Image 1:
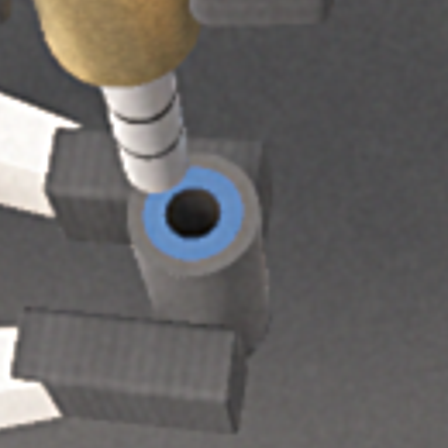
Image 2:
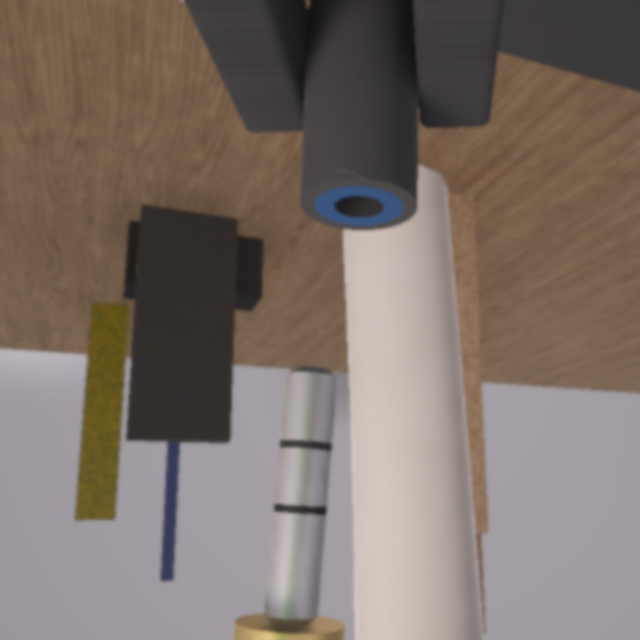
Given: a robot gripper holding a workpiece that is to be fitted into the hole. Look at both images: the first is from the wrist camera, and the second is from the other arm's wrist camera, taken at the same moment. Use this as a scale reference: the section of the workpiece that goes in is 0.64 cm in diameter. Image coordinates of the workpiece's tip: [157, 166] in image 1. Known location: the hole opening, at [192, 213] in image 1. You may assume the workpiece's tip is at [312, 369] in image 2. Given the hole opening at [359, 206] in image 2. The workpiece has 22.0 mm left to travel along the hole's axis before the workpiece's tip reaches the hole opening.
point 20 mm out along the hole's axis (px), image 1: [175, 129]
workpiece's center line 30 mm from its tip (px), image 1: [123, 13]
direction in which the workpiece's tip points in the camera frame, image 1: [0.10, 0.19, 0.98]
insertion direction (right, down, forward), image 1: [0.12, 0.24, 0.96]
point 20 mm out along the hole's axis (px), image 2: [355, 354]
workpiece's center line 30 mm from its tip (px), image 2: [290, 622]
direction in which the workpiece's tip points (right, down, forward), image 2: [0.07, -0.98, 0.18]
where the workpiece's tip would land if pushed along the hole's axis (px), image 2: [319, 204]
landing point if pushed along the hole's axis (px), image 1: [179, 254]
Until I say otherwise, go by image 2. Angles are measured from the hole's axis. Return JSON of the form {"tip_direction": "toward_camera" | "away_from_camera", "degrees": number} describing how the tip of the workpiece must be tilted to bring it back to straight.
{"tip_direction": "away_from_camera", "degrees": 2}
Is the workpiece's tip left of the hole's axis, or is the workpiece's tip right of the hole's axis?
left
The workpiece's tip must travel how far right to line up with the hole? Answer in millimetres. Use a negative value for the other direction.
5.2
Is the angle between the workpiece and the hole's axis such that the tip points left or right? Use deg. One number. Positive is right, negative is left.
3
